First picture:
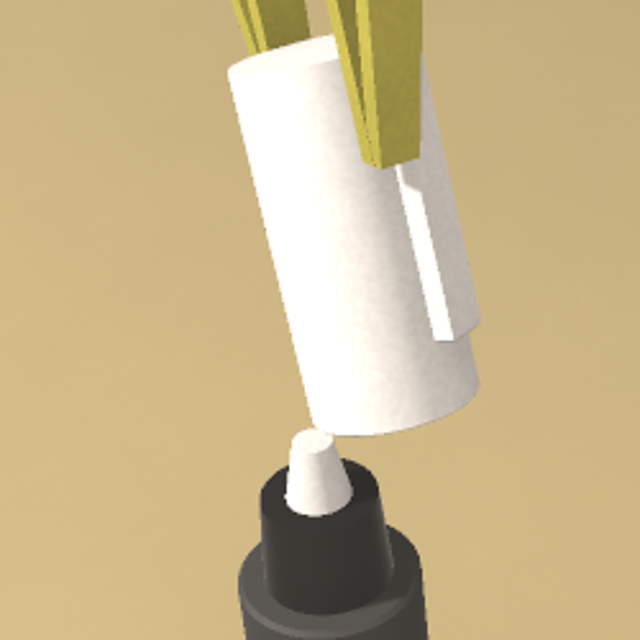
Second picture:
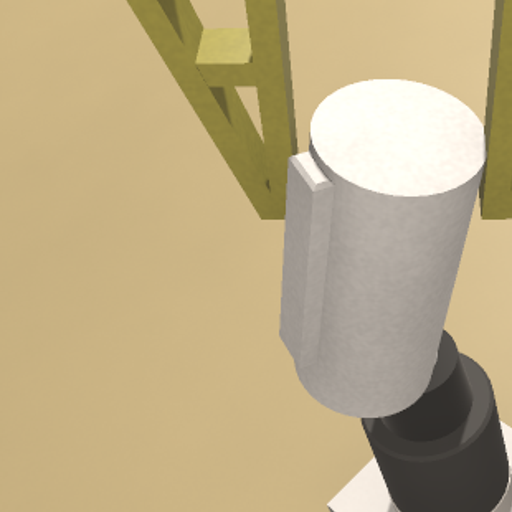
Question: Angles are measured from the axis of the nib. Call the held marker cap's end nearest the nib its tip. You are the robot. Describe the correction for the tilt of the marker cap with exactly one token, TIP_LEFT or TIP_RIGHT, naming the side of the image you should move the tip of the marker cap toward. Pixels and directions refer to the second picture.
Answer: TIP_RIGHT

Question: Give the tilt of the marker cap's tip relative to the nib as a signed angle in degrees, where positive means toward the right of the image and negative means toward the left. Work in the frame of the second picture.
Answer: -17.3°

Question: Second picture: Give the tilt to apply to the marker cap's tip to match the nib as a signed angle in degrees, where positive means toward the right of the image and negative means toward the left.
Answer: +17.3°

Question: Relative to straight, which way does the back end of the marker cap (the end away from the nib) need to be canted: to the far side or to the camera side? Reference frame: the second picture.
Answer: Far side

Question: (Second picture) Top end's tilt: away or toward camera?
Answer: toward

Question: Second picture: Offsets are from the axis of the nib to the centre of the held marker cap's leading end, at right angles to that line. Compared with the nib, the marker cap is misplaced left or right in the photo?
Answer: Left

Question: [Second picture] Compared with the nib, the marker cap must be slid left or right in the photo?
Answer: Right

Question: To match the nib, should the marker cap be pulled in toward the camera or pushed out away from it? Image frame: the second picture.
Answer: Pushed out

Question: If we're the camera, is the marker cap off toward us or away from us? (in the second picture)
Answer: toward us

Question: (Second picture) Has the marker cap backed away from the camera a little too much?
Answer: No
